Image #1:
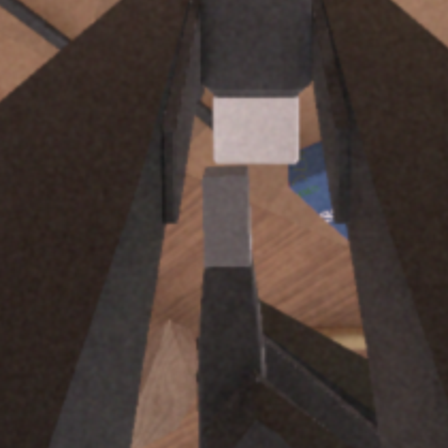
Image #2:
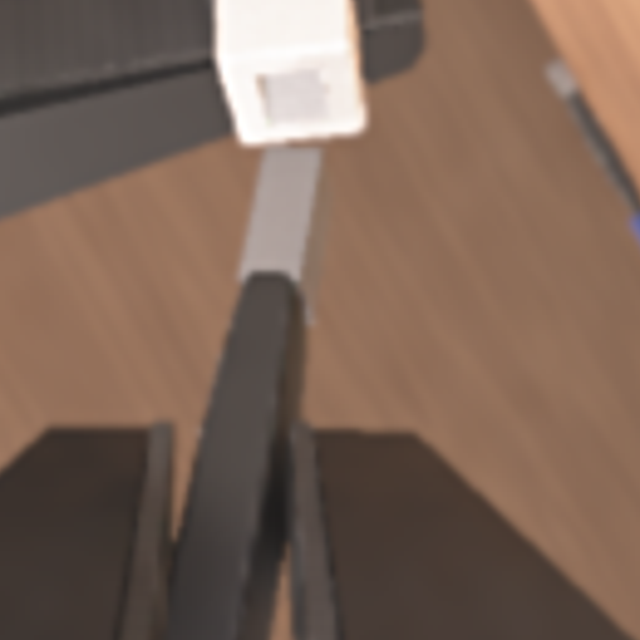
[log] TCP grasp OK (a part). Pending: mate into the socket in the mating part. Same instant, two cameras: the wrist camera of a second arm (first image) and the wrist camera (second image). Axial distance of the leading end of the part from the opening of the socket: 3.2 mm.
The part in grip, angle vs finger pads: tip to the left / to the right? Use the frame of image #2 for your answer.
right

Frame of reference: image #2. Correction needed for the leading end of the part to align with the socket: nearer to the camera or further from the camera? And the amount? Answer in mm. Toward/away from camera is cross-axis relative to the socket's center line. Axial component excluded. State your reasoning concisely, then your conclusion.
Image #2: tip at [300, 168], socket at [294, 98]
Image #1: tip at [225, 171], socket at [256, 145]
Let g be the gap along the axis, d the offset away from image #2's camera, and s the offset to the right in image #2
s ≈ 0.1 mm
In image #2 it looks 4.8 mm out along the axis: 0.82 g + 0.57 d = 4.8
In image #1 it looks -3.8 mm across the axis (right is positive): -1.0 d - 0.1 s = -3.8
Solving: g = 3.2 mm, d = 3.8 mm
So: 3.8 mm nearer

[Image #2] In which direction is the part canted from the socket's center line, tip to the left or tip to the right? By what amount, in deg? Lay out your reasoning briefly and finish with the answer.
Tip at [300, 168]
20 mm back along its center line: [251, 442]
If it were straight, that would be at [317, 447]
The difference has a component of 66.1 px to the left
At about 16.44 px/mm, that's 66.1 / 16.44 = 4.0 mm
Its rear end leans asin(4.0 / 20) = 12° that way, so its tip points to the right
So: 12° right

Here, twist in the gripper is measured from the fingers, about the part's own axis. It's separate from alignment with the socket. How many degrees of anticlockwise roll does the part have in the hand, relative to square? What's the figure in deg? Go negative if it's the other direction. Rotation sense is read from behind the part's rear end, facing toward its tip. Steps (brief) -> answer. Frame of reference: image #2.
Across its tip, its midline runs from [273, 167] to [328, 170]
Square in the fingers, that would run from [272, 164] to [328, 173]
So it's rolled about 12° anticlockwise
So: 12

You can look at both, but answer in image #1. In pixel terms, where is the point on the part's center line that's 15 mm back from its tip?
[229, 300]

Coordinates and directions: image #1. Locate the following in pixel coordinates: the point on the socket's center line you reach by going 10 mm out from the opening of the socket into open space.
[256, 221]

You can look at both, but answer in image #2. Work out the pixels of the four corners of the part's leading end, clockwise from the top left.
[265, 144], [322, 146], [334, 192], [280, 190]

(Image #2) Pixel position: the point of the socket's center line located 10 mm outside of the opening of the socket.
[302, 228]

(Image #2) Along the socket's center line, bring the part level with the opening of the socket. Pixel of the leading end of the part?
[298, 129]

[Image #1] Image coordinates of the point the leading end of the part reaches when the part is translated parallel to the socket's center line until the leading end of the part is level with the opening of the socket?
[225, 146]

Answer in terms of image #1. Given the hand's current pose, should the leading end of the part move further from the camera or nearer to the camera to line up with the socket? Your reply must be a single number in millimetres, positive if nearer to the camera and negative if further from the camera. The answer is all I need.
-0.1
